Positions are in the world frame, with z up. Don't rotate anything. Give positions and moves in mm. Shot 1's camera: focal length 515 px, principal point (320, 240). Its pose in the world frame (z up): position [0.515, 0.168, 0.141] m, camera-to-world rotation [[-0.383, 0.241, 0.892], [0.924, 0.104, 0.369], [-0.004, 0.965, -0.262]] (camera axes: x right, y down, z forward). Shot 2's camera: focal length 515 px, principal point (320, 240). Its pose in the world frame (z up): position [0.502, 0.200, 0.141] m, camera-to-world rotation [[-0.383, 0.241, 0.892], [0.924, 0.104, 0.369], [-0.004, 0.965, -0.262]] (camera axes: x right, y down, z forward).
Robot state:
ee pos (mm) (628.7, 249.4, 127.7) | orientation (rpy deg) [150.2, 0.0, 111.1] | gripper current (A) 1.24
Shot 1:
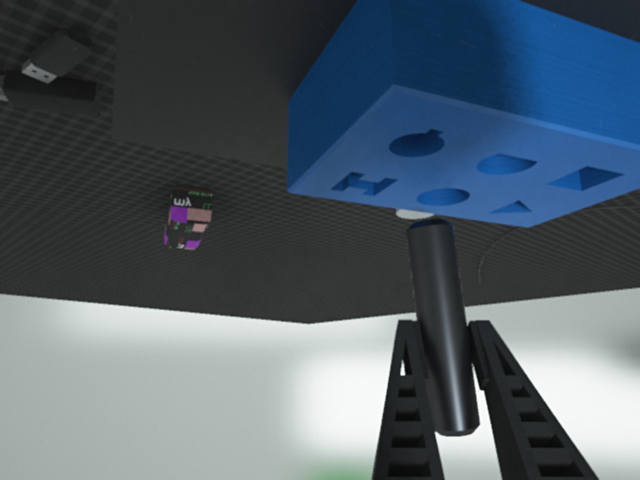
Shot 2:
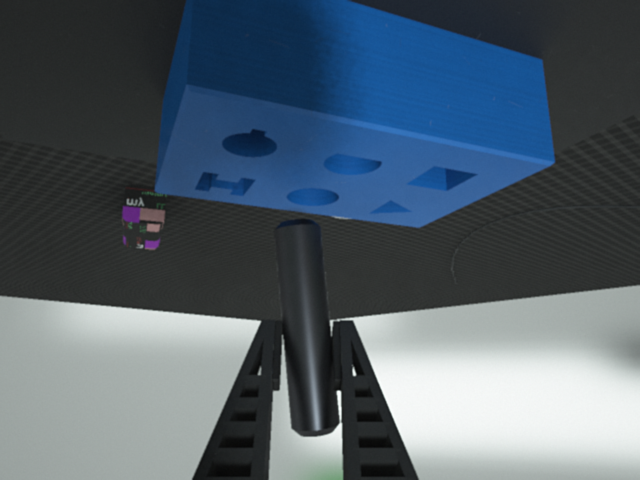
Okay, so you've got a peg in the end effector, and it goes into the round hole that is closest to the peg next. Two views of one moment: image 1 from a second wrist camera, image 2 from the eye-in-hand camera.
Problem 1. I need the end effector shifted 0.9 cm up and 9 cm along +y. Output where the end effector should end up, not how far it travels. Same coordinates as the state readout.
(628.7, 339.4, 136.7)

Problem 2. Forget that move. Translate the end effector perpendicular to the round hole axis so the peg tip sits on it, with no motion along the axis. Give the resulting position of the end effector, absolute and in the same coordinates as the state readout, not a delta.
(627.0, 253.3, 127.7)
